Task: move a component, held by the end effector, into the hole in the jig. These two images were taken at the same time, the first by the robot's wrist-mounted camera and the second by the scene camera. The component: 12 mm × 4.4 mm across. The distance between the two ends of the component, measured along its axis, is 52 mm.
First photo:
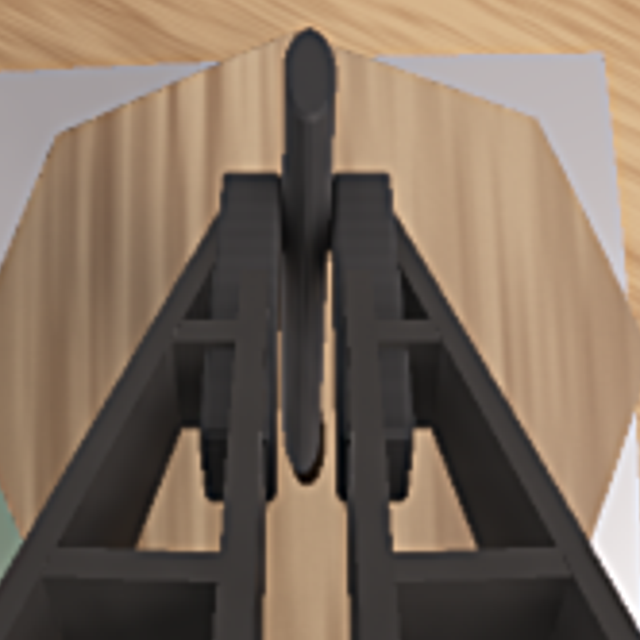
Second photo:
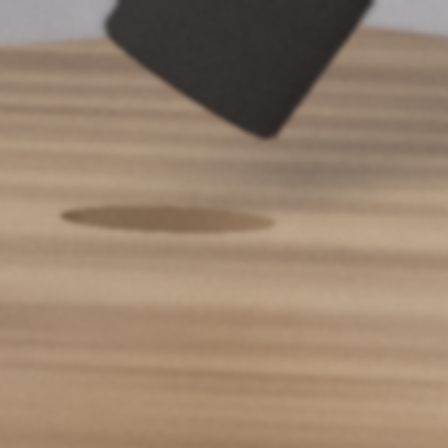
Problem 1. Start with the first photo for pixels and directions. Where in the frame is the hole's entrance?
(305, 435)
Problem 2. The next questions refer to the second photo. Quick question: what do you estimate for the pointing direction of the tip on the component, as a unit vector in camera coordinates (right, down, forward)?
[-0.49, 0.70, 0.51]
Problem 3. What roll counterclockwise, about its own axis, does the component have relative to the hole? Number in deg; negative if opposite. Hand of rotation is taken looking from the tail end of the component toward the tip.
-1.9
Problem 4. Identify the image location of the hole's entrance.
(167, 219)
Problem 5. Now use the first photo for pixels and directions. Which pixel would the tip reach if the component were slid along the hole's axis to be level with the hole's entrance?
(301, 430)
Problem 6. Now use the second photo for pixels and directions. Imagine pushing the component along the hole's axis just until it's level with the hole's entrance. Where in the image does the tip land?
(179, 217)
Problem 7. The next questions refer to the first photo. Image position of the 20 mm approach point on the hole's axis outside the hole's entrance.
(305, 433)
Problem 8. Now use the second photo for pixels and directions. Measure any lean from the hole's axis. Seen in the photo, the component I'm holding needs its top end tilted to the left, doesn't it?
Yes
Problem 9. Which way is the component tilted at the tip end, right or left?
Left
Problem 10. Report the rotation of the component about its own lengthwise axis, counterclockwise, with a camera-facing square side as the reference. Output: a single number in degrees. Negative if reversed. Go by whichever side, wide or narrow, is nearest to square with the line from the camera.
5.7
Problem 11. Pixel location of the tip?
(185, 85)
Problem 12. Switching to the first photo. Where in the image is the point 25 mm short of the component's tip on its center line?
(304, 288)
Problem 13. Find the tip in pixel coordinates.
(301, 429)
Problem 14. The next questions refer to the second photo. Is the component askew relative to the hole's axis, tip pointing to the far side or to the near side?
far side
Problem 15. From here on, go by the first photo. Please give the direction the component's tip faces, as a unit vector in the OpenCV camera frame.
[-0.02, 0.70, 0.71]
